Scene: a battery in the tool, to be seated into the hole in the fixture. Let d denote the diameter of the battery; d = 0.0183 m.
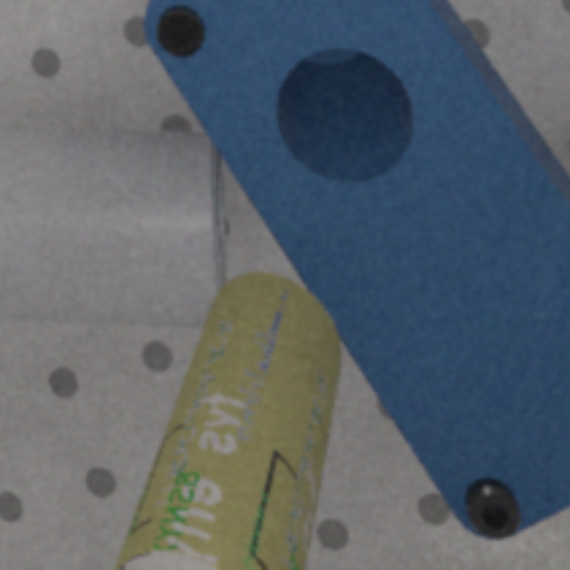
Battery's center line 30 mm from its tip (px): (226, 514)
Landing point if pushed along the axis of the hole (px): (273, 322)
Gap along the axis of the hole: 0.0032 m
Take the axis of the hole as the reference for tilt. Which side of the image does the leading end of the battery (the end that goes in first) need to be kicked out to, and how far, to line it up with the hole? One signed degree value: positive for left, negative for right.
12°
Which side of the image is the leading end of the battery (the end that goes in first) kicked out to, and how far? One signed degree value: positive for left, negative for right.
-12°
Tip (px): (274, 338)
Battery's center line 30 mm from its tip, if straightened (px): (283, 524)
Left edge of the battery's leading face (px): (210, 328)
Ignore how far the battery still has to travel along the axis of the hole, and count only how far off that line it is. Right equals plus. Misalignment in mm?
-13.1 mm
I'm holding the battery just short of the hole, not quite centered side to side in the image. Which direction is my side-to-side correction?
Rightward.
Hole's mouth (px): (344, 115)
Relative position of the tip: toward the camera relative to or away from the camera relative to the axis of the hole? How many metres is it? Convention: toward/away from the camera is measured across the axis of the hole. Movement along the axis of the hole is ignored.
Away, 0.0286 m
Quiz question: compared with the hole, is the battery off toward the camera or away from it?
Away from it
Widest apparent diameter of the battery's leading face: 150 px
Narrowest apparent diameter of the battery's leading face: 116 px
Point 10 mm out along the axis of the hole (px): (352, 151)
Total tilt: 12 degrees
